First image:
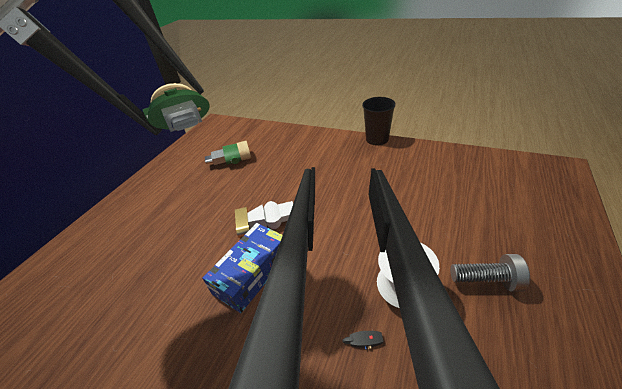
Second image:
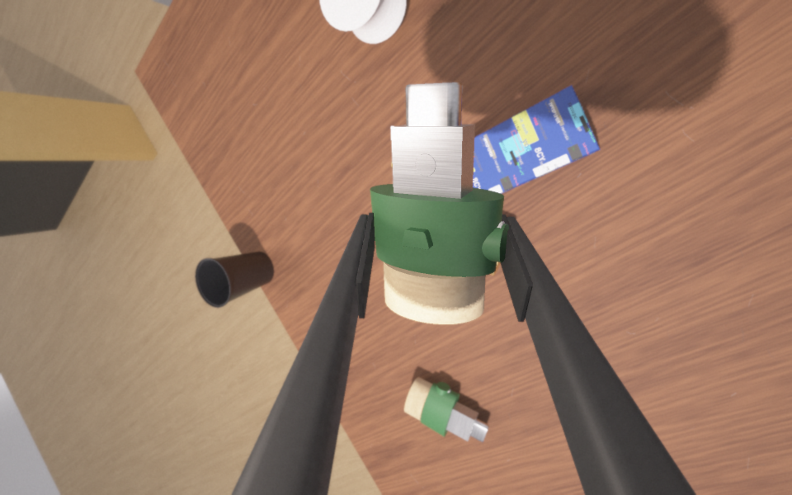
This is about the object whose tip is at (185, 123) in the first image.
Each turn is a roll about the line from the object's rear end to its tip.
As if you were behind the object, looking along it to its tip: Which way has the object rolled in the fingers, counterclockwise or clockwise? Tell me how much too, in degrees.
25.8 deg counterclockwise

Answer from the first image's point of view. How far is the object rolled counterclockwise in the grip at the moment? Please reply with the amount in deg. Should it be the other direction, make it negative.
-25.8

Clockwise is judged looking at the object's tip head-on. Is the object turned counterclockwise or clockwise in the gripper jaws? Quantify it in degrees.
25.8 deg clockwise
